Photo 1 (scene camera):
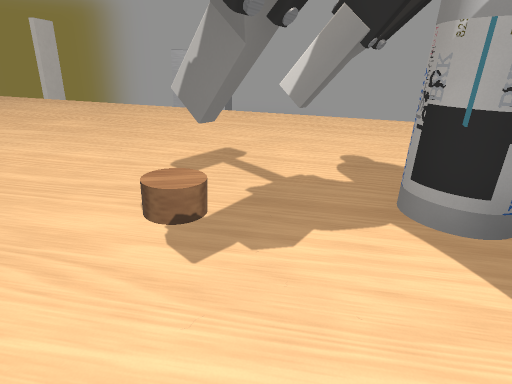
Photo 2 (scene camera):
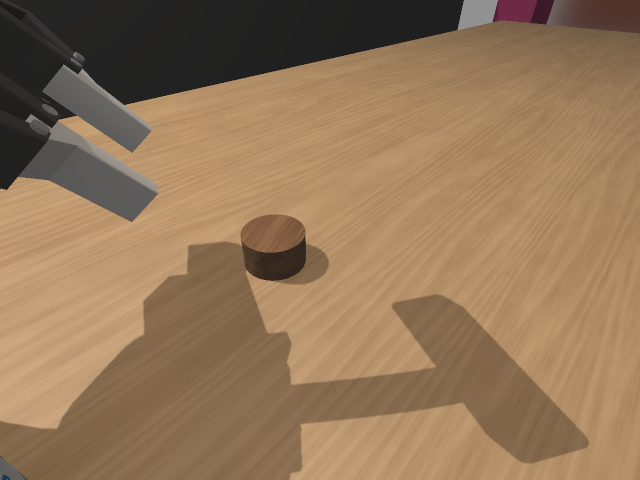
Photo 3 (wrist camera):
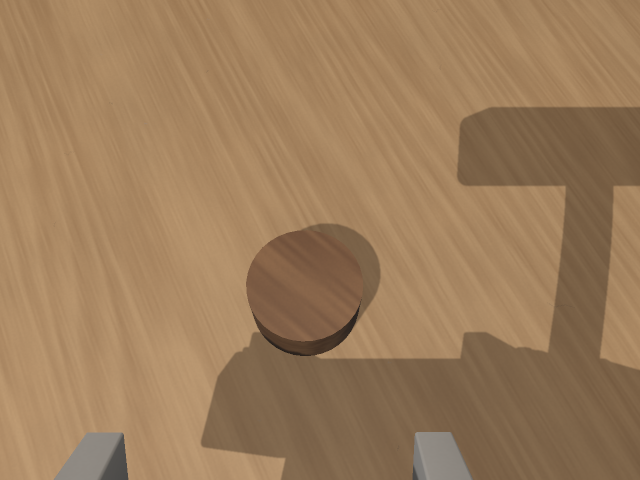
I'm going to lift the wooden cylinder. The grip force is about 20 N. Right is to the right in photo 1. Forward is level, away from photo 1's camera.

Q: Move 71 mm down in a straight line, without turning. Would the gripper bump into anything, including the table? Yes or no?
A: Yes
